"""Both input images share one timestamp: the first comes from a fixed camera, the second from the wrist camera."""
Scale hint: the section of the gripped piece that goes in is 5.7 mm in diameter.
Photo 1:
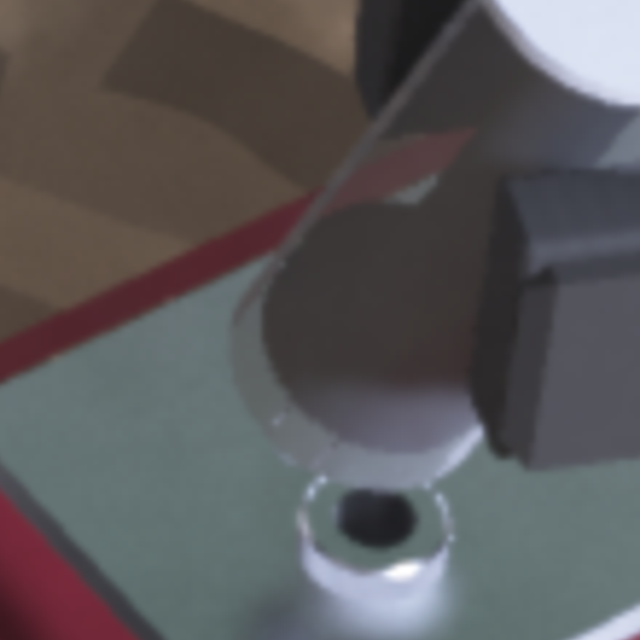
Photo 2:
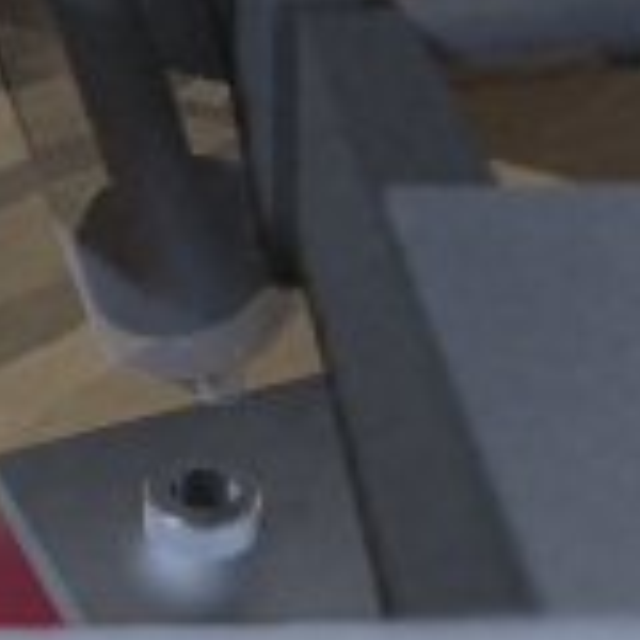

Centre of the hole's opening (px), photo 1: (375, 517)
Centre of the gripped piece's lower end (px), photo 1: (299, 441)
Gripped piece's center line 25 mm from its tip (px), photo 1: (423, 286)
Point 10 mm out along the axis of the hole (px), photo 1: (387, 431)
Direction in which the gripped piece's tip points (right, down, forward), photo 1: [-0.21, 0.50, 0.84]
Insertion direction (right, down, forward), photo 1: [0.05, 0.69, 0.72]
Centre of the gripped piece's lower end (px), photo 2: (224, 387)
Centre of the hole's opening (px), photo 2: (203, 489)
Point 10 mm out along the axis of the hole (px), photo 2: (202, 393)
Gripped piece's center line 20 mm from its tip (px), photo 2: (172, 232)
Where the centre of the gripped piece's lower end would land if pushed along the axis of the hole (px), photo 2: (225, 453)
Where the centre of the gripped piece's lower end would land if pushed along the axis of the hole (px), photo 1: (291, 502)
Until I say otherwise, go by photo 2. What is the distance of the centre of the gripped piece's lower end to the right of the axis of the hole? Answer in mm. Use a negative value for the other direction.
2
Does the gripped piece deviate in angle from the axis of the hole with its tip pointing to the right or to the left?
Right
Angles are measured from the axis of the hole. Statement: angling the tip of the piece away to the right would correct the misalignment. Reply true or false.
false
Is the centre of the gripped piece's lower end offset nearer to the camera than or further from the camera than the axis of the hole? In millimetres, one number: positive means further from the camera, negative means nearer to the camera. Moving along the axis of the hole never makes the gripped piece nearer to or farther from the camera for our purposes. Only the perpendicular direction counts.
6
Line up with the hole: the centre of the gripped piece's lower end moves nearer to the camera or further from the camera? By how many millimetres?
6 mm nearer
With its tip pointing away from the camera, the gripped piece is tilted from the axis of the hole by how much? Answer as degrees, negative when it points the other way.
15
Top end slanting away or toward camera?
toward
